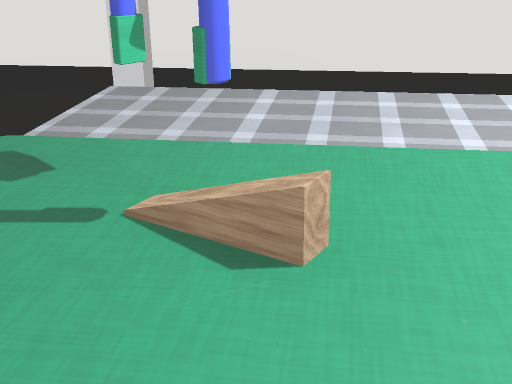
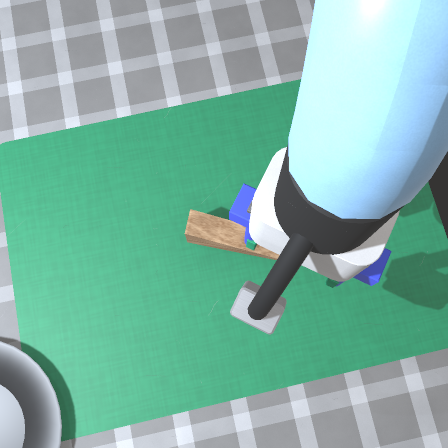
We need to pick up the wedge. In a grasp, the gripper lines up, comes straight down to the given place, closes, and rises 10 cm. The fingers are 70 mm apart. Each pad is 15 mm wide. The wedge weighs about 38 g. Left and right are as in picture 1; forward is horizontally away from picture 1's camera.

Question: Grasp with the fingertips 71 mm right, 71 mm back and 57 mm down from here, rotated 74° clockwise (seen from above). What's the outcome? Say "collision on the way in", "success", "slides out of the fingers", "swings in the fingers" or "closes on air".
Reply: success
